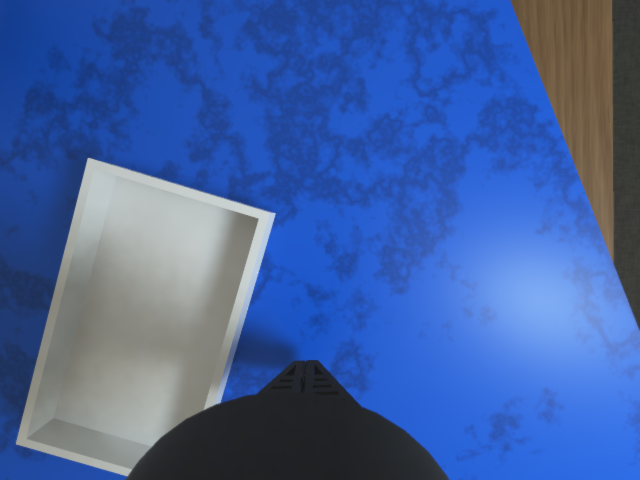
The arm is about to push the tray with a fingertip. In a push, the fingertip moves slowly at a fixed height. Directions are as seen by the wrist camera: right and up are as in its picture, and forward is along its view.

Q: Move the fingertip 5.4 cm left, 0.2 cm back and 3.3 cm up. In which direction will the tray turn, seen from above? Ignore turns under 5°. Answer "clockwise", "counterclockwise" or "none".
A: counterclockwise

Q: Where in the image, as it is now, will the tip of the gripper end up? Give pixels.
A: (195, 305)
